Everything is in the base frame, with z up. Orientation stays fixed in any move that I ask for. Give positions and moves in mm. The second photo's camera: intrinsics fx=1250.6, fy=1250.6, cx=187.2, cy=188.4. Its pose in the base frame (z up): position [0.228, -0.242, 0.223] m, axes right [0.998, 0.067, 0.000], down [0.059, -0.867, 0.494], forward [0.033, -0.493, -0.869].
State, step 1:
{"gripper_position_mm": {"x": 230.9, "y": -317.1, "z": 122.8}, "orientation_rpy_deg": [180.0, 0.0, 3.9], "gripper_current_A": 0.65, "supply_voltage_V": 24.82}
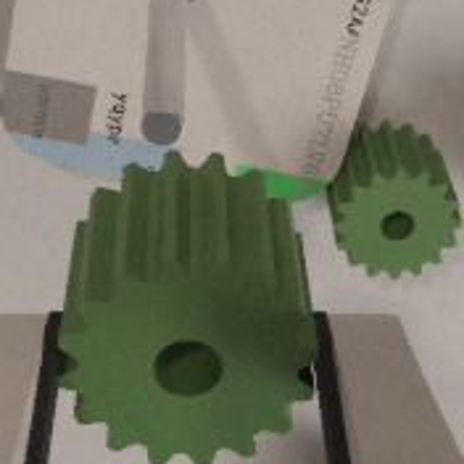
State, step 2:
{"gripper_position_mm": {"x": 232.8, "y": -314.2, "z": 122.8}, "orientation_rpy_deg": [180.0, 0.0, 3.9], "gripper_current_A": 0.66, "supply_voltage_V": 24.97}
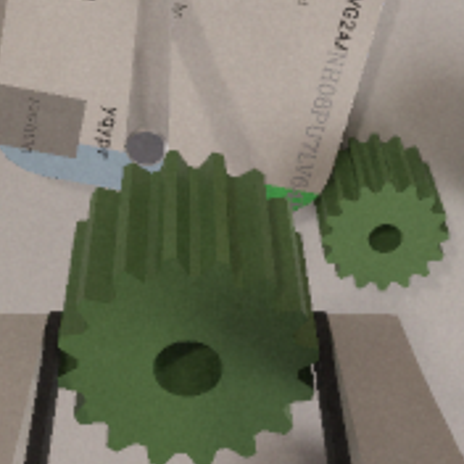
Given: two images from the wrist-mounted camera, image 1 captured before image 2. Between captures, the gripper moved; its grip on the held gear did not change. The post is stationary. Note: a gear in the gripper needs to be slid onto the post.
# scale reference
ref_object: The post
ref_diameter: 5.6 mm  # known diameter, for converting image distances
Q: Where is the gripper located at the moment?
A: {"x": 232.8, "y": -314.2, "z": 122.8}
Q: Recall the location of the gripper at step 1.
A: {"x": 230.9, "y": -317.1, "z": 122.8}
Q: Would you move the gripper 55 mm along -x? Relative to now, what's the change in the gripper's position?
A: {"x": -55.0, "y": 0.0, "z": 0.0}
